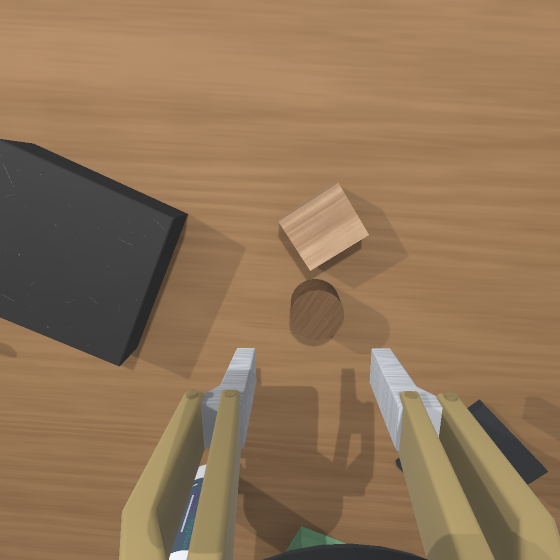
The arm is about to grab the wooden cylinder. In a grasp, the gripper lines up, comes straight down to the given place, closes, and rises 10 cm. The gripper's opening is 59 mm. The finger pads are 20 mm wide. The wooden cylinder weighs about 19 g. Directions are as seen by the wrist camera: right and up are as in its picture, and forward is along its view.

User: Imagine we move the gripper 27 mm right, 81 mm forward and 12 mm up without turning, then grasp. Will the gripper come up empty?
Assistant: Yes

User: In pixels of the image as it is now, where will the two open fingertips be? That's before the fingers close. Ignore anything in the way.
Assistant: (299, 324) and (379, 324)
